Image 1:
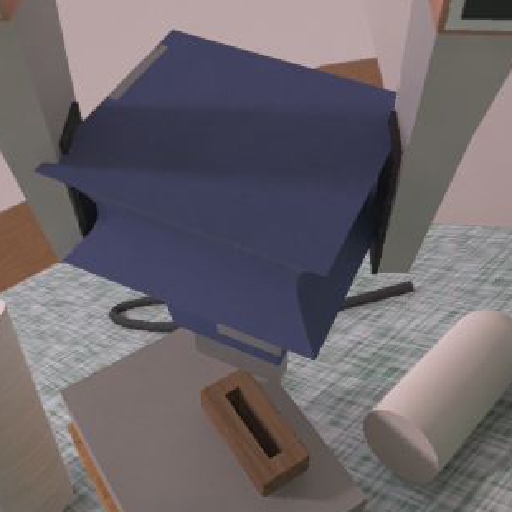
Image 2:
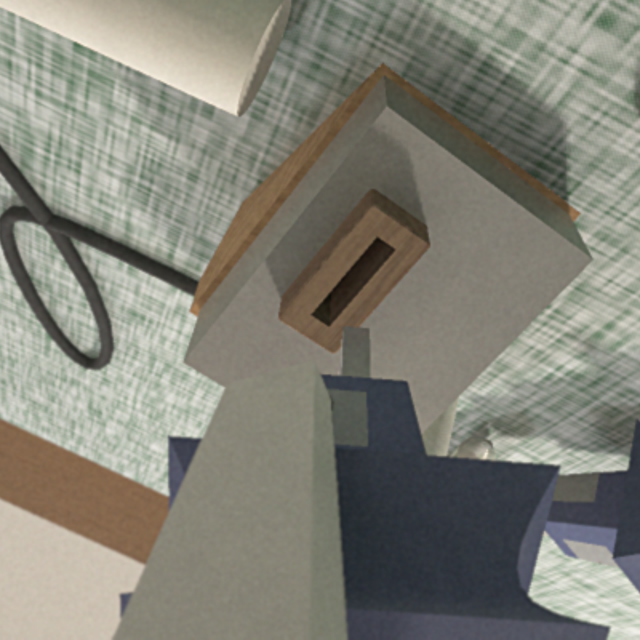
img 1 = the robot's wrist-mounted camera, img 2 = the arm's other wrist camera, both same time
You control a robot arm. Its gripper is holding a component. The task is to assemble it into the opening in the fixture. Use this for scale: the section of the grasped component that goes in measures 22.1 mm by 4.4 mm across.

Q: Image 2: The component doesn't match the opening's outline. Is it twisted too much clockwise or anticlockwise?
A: anticlockwise
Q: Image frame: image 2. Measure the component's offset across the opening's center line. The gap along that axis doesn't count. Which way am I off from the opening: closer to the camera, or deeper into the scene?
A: Deeper into the scene.
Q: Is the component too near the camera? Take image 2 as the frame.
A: No
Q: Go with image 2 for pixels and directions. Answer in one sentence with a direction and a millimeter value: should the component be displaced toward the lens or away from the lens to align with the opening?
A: It should be displaced 3.3 mm toward the lens.
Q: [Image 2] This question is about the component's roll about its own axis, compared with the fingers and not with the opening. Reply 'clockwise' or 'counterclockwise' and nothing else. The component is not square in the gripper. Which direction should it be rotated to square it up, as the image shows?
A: counterclockwise
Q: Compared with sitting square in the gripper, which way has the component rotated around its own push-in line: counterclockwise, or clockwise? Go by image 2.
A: It has rotated clockwise, by 23 degrees.
